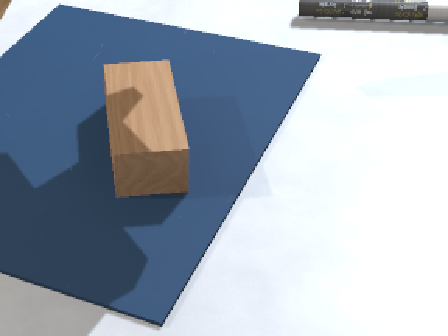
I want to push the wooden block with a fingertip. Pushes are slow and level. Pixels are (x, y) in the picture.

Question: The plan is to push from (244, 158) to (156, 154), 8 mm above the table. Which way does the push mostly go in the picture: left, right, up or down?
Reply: left

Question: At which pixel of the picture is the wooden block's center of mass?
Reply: (143, 124)

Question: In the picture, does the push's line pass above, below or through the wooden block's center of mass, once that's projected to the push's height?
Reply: Below it

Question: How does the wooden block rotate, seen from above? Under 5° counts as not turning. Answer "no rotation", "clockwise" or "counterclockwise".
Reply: clockwise
